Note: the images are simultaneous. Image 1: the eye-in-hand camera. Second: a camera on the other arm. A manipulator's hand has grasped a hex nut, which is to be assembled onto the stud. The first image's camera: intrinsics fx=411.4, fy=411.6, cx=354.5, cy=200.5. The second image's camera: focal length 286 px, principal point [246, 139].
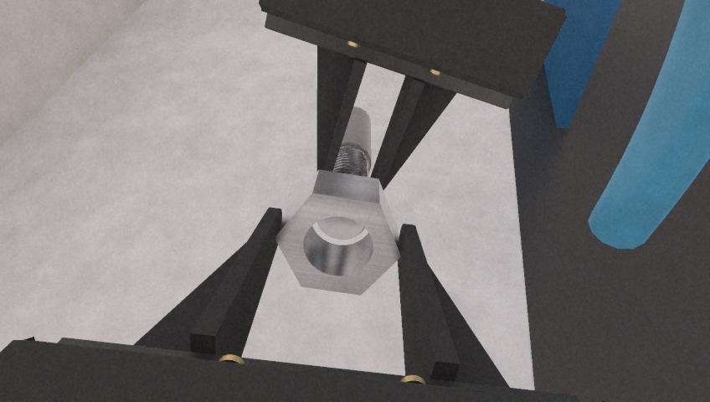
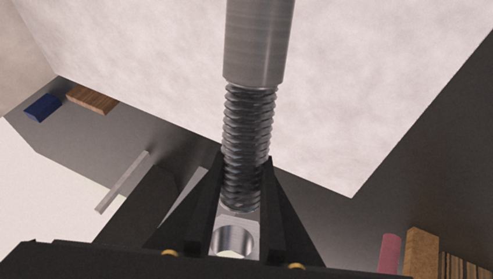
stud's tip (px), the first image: [341, 218]
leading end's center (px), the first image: [341, 218]
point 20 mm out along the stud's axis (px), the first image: [338, 242]
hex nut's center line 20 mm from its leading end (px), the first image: [338, 246]
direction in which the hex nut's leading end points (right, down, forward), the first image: [0.03, -0.45, 0.89]
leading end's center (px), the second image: [231, 241]
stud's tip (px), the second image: [239, 200]
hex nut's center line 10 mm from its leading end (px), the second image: [230, 254]
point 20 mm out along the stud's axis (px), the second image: [236, 228]
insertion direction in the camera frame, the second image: [0.09, -0.89, -0.44]
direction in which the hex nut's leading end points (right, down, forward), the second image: [0.09, -0.89, -0.45]
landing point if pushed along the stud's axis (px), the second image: [234, 212]
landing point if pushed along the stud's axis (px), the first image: [344, 196]
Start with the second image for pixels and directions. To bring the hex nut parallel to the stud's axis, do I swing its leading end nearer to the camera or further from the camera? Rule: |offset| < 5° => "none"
none
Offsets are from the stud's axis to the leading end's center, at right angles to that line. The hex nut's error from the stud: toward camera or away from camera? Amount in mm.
Toward camera, 10.5 mm.
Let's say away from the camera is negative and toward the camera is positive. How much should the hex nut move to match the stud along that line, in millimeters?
-10.5 mm
